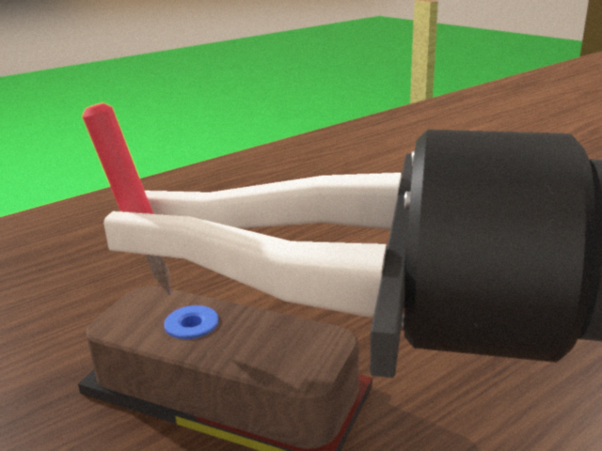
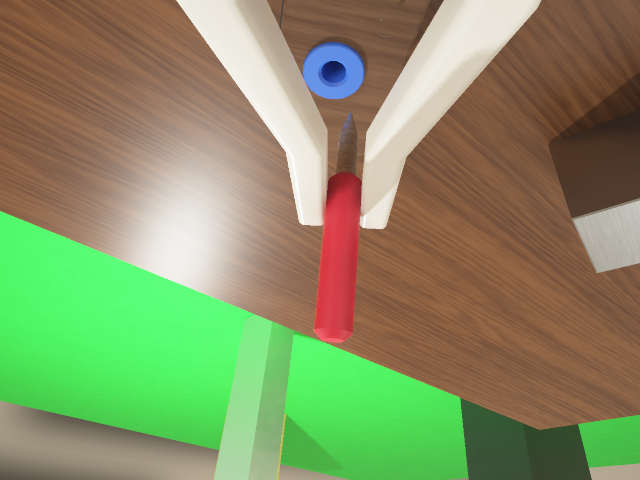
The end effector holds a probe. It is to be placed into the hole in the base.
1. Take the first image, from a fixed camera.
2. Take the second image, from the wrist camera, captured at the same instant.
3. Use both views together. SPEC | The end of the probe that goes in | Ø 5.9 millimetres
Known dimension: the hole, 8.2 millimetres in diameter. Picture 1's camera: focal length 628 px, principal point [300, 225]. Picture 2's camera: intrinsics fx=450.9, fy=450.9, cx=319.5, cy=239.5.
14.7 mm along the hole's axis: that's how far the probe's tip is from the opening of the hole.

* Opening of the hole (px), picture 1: [191, 319]
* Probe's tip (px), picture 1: [169, 294]
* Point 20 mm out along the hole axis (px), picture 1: [185, 274]
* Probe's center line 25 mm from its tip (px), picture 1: [145, 233]
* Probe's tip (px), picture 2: [350, 113]
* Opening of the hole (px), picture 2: [333, 73]
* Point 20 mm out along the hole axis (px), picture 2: [329, 113]
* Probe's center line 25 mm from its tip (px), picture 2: [345, 182]
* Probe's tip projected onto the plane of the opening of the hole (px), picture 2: [352, 85]
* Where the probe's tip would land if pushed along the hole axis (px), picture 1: [174, 328]

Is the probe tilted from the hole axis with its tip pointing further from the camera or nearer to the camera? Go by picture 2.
Nearer

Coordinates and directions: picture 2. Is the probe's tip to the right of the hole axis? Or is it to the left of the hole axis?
Right

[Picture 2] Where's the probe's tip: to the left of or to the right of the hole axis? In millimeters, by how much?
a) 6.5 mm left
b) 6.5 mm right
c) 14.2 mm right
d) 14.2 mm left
b

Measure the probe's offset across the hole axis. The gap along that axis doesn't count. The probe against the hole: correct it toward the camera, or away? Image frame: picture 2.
toward the camera

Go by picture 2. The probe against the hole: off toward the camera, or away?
away

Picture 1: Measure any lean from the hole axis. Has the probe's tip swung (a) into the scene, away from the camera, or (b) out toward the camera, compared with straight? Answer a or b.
b

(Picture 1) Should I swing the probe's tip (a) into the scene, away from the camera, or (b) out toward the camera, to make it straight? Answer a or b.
a
